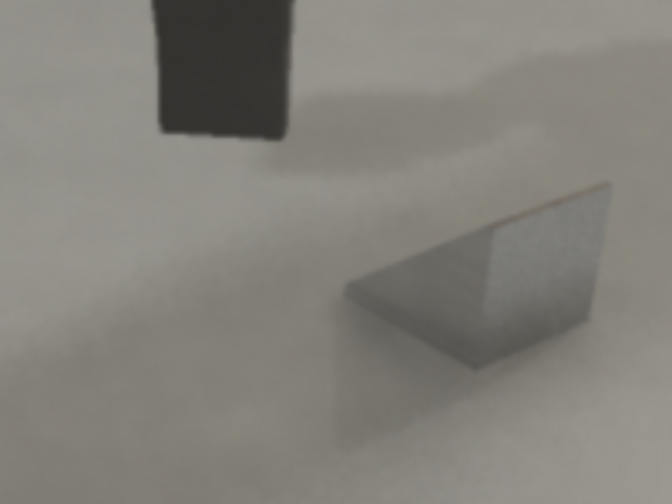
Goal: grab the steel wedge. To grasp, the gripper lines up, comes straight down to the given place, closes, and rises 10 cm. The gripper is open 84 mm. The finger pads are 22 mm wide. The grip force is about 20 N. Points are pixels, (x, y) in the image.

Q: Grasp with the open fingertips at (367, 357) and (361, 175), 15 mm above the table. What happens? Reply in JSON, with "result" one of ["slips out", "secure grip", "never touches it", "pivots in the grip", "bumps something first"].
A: {"result": "slips out"}
